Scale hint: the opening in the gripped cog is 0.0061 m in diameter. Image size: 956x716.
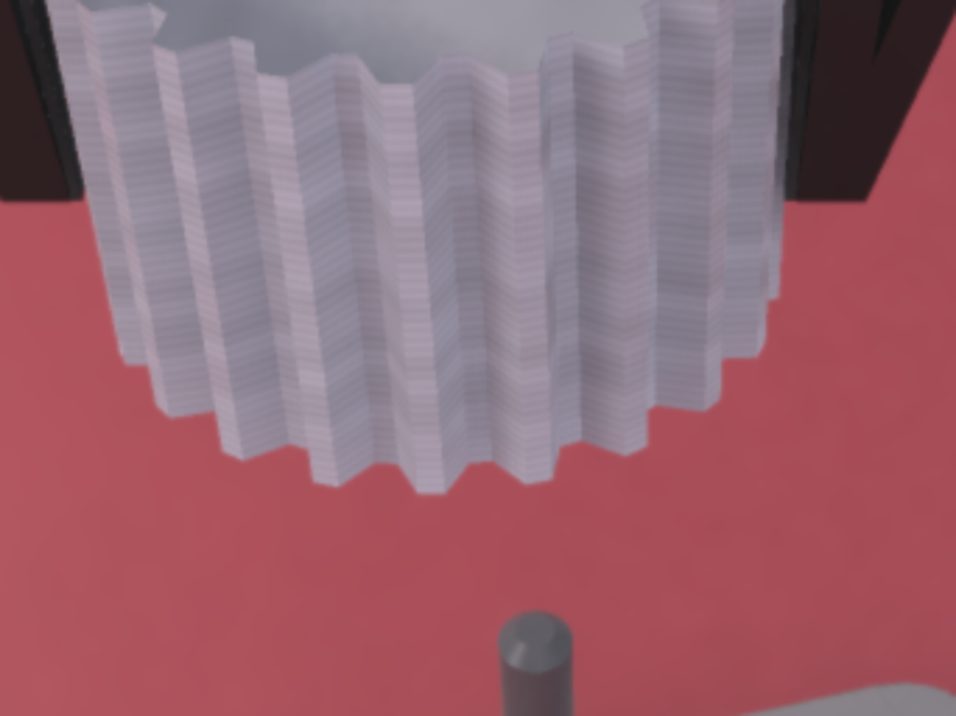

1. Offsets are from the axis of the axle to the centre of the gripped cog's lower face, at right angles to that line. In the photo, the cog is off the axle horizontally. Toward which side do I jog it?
The right side
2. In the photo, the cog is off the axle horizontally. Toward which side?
The left side
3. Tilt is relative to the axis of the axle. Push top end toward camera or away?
toward
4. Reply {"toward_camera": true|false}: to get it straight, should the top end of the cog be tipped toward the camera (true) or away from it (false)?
{"toward_camera": true}
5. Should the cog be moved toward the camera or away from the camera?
away from the camera
